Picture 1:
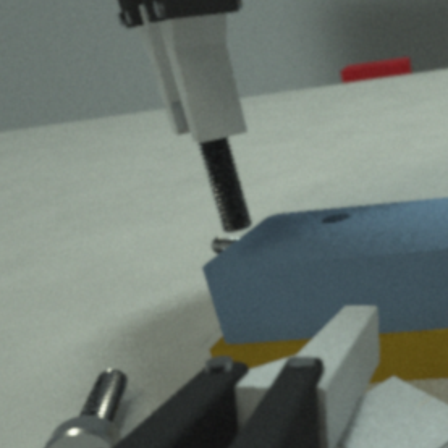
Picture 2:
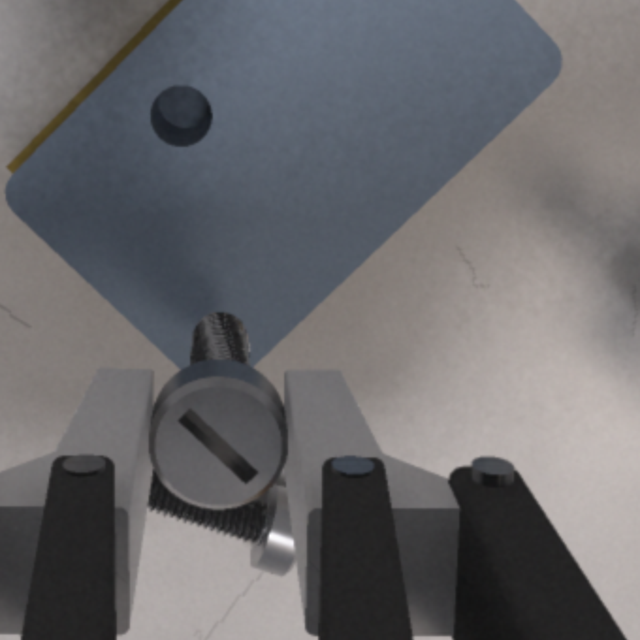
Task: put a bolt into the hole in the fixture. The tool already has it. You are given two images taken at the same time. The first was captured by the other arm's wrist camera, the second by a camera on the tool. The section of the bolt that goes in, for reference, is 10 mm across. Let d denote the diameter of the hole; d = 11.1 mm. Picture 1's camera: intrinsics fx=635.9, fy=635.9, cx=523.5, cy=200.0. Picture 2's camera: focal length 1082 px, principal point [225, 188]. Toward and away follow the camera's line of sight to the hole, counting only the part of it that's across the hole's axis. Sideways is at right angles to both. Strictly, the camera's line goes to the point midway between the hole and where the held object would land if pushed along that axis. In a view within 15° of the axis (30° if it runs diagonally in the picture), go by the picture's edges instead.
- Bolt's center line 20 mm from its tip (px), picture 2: [219, 378]
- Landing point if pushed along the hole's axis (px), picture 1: [245, 254]
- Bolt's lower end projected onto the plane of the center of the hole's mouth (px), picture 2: [220, 319]
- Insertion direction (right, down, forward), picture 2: [0.00, -0.19, 0.98]

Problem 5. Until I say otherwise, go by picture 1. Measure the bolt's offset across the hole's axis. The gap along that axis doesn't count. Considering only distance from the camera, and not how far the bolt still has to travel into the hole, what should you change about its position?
Move it farther from the camera

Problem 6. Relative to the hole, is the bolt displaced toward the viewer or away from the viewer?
Toward the viewer
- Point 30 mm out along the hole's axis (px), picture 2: [173, 140]
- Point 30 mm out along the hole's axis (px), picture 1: [319, 145]
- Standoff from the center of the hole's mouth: 10.3 mm
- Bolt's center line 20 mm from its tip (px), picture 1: [222, 173]
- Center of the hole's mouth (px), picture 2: [181, 116]
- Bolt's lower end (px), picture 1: [238, 227]
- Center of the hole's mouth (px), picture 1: [335, 218]
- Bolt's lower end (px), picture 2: [220, 337]

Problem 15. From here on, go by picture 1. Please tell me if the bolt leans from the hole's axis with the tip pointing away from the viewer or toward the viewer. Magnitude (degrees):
0°

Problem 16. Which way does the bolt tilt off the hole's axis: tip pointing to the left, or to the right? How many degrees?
0°
